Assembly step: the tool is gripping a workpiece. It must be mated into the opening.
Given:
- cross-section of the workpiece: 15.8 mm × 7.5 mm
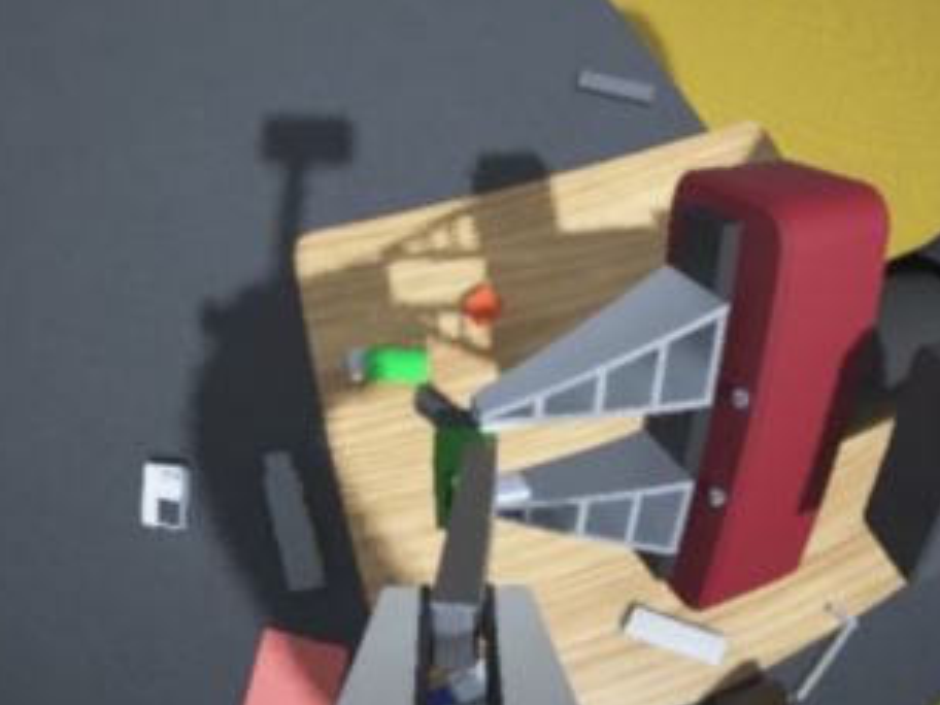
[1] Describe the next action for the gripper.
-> Tilt the workpiece's back end 5° to the right and 9° further from the camera, pivoting on its tip. Move the workpiece 4.0 mm to the left and 9.6 mm further from the camera. Then push it straight in.
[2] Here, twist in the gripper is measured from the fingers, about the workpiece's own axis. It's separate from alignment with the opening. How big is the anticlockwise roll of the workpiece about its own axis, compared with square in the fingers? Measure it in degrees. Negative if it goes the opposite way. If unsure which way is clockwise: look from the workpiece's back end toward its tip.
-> 0
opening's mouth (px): (464,497)
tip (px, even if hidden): (481,471)
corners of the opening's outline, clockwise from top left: (444,471), (483,470), (484,521), (446,521)
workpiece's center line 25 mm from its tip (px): (472,531)
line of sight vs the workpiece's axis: 31°
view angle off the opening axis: 42°
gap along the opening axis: 1.7 mm
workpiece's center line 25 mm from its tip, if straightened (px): (484,545)
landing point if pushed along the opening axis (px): (481,467)
